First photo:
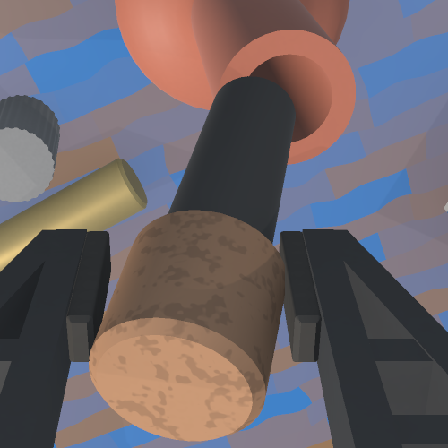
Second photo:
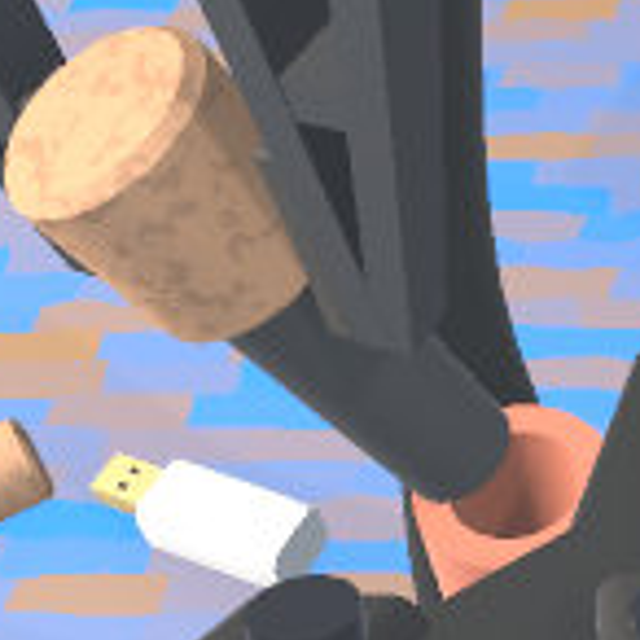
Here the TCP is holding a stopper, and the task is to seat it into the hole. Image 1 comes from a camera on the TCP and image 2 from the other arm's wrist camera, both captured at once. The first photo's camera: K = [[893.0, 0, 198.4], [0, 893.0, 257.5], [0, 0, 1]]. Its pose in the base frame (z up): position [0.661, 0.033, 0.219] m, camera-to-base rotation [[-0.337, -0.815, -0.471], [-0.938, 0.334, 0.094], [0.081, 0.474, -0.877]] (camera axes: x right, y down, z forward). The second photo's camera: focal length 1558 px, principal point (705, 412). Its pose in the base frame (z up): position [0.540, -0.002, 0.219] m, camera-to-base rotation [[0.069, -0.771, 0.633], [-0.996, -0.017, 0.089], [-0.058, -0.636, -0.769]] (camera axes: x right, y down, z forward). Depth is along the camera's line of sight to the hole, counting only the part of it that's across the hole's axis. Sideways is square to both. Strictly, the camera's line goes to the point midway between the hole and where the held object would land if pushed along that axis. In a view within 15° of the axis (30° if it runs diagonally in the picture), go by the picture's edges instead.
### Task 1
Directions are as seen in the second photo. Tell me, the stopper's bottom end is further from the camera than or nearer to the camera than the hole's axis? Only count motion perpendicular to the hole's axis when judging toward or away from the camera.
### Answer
further

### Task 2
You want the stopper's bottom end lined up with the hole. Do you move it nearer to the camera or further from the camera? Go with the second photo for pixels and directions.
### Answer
nearer

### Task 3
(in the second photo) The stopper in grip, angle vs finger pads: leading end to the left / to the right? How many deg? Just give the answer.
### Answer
12 degrees right

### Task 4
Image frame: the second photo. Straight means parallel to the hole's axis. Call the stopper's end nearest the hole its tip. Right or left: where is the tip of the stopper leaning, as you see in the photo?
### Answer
right

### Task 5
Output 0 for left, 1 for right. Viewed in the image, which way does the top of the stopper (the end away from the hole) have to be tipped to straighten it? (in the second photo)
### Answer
1
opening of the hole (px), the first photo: (286, 99)
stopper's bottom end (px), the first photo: (253, 113)
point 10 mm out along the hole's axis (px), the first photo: (300, 127)
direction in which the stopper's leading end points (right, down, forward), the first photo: [0.20, -0.66, 0.73]
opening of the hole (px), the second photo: (514, 484)
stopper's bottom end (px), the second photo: (458, 449)
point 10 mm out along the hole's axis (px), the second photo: (495, 410)
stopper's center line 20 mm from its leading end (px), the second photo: (321, 322)
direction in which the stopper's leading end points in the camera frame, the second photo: [0.40, 0.50, 0.77]
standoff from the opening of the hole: 3 mm
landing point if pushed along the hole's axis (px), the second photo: (465, 473)
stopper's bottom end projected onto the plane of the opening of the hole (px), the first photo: (250, 104)

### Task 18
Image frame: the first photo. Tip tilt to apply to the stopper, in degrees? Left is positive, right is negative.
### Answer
+20°

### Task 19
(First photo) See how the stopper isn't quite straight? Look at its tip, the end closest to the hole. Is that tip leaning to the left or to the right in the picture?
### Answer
Right

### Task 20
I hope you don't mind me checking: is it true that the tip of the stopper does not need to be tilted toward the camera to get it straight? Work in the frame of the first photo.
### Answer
Yes

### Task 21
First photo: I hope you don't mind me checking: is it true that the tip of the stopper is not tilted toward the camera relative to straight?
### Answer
No
